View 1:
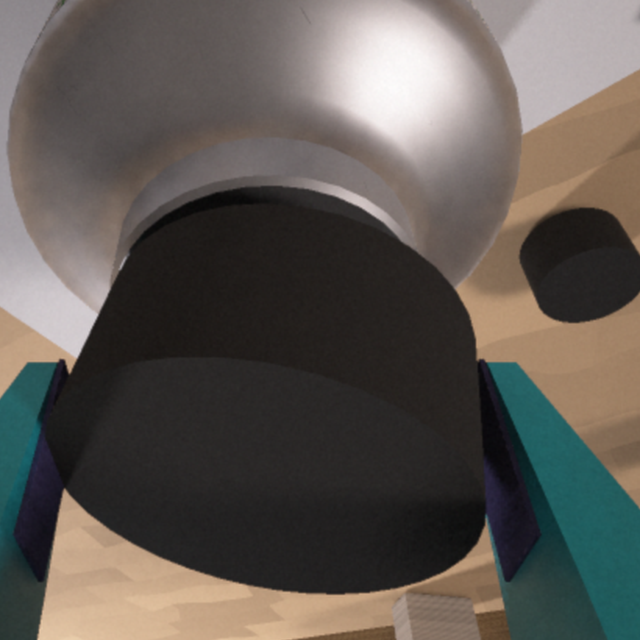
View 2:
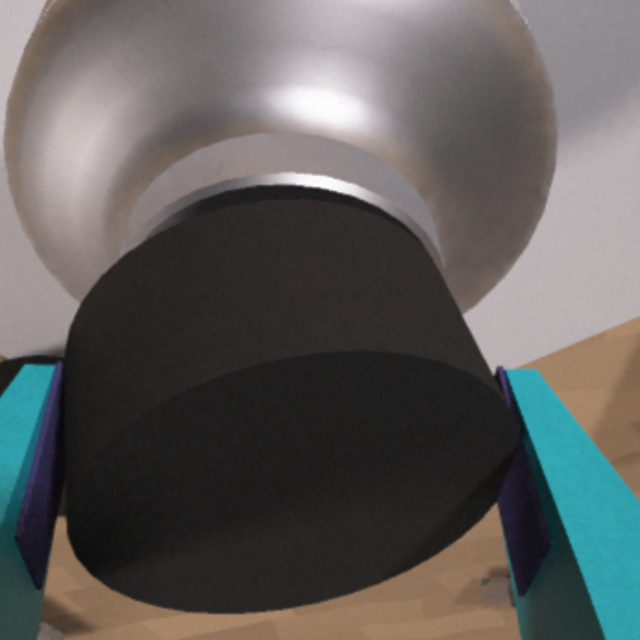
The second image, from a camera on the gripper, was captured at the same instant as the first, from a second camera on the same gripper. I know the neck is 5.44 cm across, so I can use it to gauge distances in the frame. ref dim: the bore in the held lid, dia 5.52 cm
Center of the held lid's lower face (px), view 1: (285, 349)
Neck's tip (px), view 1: (266, 309)
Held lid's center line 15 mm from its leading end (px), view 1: (270, 424)
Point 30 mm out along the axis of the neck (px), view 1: (270, 460)
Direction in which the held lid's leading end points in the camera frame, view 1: [0.19, -0.70, 0.69]
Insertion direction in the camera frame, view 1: [0.00, -0.70, 0.71]
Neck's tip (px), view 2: (279, 313)
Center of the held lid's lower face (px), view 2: (260, 353)
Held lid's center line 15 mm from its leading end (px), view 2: (279, 430)
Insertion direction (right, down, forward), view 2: [0.02, -0.71, 0.71]
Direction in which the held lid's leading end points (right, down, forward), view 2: [-0.17, -0.69, 0.71]
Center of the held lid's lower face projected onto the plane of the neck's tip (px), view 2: (261, 313)
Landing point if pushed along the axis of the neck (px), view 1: (283, 310)
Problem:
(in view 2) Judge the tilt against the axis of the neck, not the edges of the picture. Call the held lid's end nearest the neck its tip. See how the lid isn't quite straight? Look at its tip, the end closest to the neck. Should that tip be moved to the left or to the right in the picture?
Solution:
Right
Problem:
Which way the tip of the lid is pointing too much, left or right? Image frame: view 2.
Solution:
It points too much to the left.
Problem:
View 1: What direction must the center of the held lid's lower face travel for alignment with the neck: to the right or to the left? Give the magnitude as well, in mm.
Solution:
3.0 mm left
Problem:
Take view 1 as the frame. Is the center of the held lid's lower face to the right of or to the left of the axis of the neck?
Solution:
Right
